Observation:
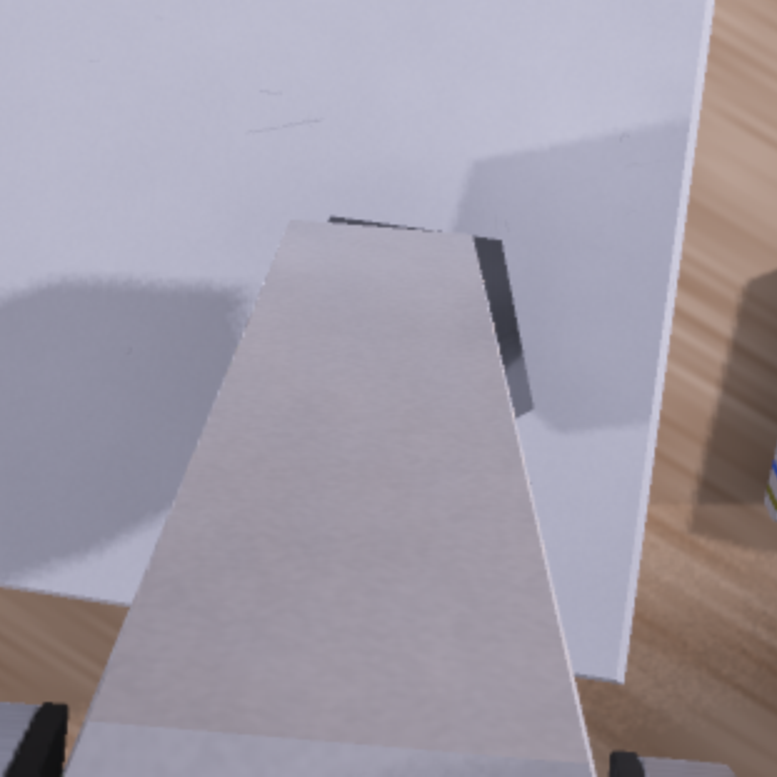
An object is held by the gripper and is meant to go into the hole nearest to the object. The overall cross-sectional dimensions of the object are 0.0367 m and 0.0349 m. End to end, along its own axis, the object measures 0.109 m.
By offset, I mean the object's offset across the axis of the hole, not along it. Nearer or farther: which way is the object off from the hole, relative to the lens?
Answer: Nearer
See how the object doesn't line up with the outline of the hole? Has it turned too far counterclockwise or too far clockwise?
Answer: counterclockwise
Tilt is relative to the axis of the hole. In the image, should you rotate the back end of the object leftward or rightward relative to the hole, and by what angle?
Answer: Leftward, 2°
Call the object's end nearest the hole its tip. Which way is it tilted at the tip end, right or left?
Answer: left
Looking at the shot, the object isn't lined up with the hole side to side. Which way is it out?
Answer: Left
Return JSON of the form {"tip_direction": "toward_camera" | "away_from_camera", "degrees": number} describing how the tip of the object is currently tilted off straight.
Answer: {"tip_direction": "away_from_camera", "degrees": 4}
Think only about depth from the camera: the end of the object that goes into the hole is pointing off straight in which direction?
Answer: Away from the camera
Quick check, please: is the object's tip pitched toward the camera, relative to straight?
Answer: No
